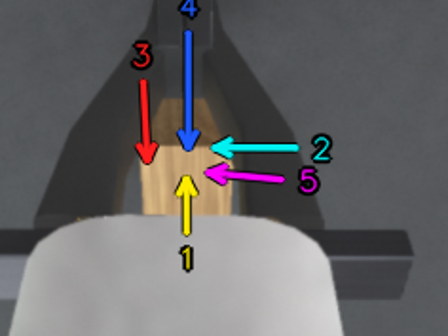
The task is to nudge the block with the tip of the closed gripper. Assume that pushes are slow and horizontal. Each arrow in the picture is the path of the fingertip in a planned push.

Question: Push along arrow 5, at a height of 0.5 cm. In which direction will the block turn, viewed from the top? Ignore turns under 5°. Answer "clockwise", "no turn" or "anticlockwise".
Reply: clockwise

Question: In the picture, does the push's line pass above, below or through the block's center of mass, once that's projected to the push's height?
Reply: Below it

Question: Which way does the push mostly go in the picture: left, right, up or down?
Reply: left

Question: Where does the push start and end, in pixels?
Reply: From (281, 179) to (209, 172)
